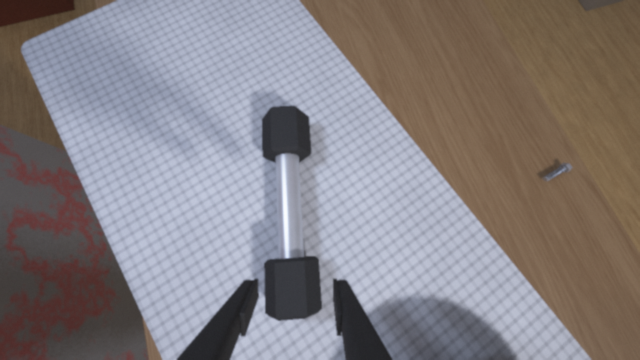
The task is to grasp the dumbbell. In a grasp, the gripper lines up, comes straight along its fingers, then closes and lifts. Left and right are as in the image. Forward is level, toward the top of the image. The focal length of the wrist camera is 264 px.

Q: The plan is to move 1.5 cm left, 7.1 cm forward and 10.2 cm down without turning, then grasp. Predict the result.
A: It slips out of the fingers as they lift.

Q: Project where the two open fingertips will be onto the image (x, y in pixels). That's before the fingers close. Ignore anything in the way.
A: [269, 195] and [309, 195]

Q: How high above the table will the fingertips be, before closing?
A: 3.1 cm
